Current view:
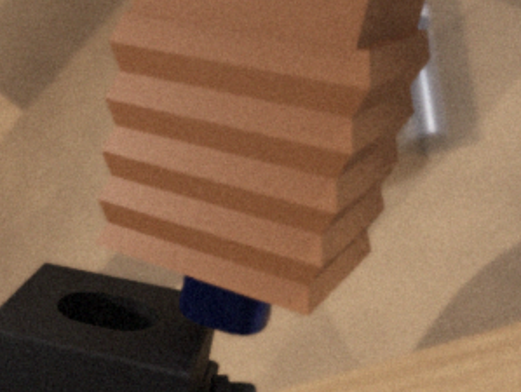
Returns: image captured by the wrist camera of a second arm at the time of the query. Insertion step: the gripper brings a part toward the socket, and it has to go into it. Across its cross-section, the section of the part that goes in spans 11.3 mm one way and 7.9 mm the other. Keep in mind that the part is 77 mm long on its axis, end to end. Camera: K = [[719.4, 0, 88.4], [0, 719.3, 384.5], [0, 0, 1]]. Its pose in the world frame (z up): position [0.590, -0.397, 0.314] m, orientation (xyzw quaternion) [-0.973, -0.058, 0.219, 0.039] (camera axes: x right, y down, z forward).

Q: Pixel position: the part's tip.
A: [222, 315]

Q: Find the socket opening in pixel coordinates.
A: [107, 310]

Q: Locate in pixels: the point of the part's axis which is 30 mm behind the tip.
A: [273, 49]

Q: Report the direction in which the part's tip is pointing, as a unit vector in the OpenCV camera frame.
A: [-0.06, 0.82, 0.57]

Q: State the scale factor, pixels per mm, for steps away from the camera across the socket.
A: 3.6

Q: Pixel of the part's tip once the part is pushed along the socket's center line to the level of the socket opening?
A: [220, 326]

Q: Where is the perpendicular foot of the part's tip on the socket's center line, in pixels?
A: [108, 299]

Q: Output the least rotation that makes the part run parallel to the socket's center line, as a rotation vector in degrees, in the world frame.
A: [-2, 0, 0]

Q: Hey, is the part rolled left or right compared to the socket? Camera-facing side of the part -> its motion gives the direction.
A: left

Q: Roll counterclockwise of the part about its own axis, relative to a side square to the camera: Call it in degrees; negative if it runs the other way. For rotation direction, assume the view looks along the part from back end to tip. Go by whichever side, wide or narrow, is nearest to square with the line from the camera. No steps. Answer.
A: -21

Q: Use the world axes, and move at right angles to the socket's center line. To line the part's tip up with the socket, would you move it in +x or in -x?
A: -x

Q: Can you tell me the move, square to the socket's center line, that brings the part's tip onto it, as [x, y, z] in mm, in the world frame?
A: [-13.3, 0.4, 4.9]

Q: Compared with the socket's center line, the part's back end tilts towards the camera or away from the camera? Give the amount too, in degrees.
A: towards, 2°

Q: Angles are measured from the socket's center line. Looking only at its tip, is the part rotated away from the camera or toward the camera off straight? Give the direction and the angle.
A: Away from the camera, 2°

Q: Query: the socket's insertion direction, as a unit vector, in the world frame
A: [-0.22, -0.82, -0.53]

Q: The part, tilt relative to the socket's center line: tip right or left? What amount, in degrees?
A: right, 1°

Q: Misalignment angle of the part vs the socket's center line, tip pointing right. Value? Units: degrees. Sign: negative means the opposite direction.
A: 1
